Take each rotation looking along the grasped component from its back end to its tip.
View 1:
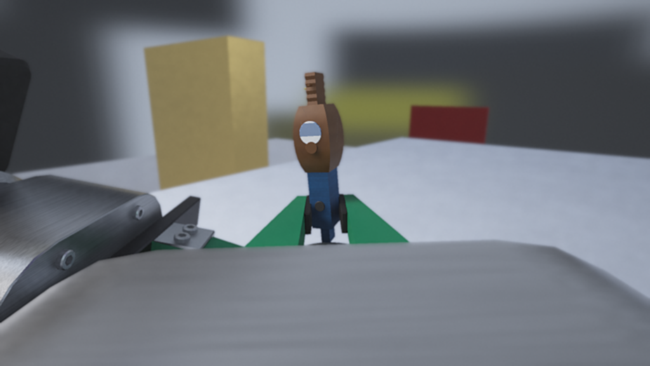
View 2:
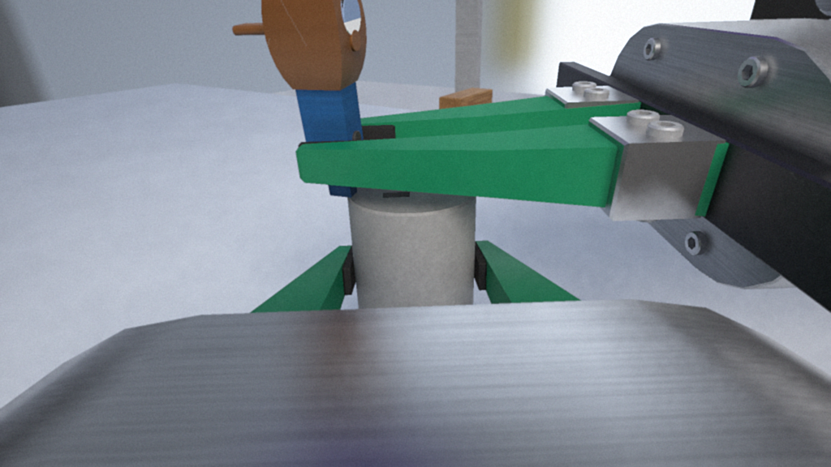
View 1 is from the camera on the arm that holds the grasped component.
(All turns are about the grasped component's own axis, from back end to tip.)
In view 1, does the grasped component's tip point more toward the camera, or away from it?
Away
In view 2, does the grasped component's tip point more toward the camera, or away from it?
Away
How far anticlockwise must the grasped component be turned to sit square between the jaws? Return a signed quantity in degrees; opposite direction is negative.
20
